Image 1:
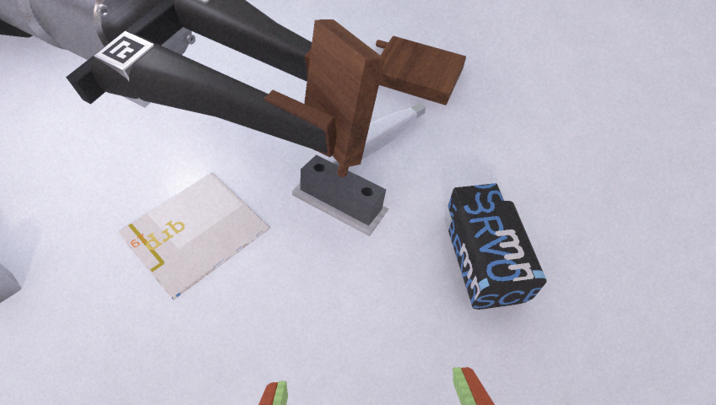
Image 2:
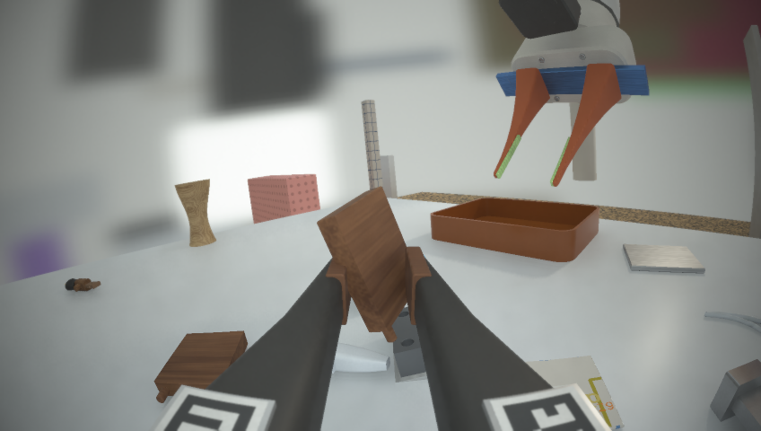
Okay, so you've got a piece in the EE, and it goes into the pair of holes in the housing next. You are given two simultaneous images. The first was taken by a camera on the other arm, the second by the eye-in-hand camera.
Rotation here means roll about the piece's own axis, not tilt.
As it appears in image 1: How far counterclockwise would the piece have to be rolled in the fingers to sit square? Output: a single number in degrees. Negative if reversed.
27.6
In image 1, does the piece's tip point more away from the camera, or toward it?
away
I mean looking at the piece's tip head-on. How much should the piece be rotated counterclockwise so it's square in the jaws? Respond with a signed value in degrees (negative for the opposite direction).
-27.6
